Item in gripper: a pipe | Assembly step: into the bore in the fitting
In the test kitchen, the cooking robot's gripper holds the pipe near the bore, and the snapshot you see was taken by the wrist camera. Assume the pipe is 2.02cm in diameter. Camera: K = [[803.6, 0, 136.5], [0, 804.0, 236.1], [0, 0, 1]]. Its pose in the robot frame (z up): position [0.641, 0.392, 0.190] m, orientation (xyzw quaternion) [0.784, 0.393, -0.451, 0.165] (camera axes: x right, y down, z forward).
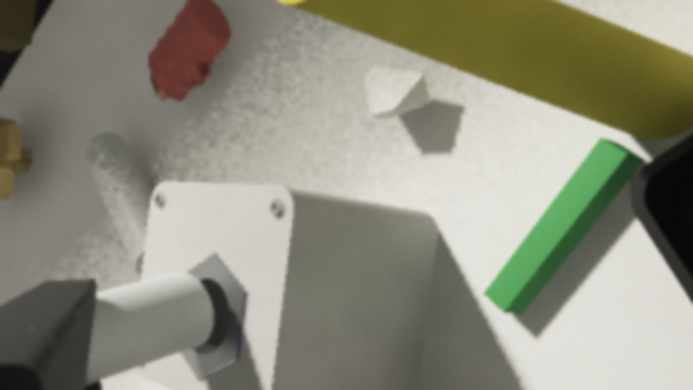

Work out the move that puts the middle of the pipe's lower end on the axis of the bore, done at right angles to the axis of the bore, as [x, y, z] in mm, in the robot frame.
[0.5, -1.8, 0.0]
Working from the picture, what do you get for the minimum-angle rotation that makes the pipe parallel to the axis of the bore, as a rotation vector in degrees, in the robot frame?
[-3, -16, 0]
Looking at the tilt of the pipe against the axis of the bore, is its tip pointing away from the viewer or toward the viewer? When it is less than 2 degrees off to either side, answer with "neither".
away
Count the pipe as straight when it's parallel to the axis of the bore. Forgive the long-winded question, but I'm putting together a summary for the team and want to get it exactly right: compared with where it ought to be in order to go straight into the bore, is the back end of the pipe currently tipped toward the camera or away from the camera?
Toward
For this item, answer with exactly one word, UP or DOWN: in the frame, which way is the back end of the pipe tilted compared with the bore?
DOWN
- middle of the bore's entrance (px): [205, 316]
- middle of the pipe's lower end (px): [185, 309]
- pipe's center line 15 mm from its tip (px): [143, 322]
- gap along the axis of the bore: 7.5 mm
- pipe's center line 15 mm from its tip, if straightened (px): [137, 306]
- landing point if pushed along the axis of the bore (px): [207, 310]
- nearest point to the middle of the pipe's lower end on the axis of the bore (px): [182, 315]
